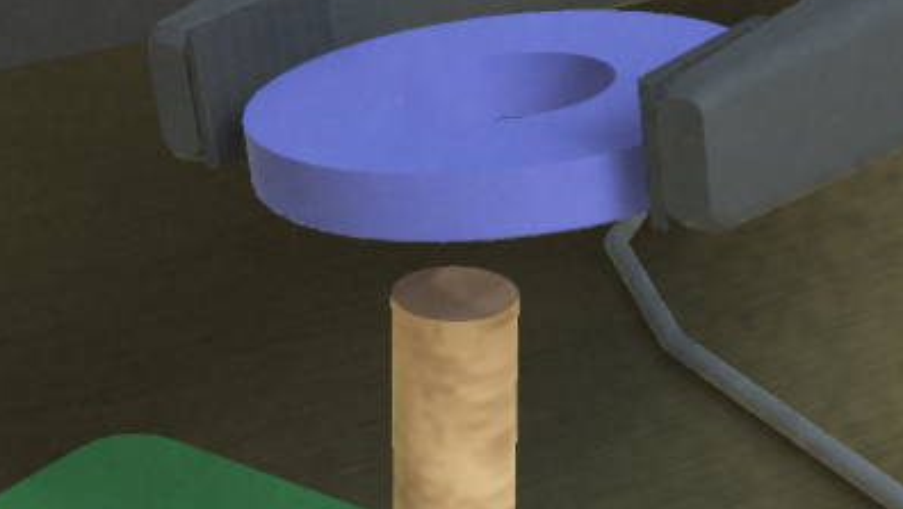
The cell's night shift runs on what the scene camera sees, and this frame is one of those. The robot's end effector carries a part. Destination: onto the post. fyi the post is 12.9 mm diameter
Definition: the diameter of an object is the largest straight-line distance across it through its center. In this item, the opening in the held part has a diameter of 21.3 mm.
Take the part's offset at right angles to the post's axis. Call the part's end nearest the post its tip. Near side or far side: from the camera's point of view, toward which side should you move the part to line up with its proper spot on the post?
Far side

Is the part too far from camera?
No

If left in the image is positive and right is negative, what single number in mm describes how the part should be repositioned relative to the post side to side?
+5.6 mm

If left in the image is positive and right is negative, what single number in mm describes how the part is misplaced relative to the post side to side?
-5.6 mm

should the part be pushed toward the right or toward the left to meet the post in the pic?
toward the left

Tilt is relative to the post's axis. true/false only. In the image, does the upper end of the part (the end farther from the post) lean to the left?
true

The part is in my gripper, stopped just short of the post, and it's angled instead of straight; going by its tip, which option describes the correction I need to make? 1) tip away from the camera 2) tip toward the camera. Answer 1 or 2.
1

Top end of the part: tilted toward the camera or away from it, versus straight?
Away
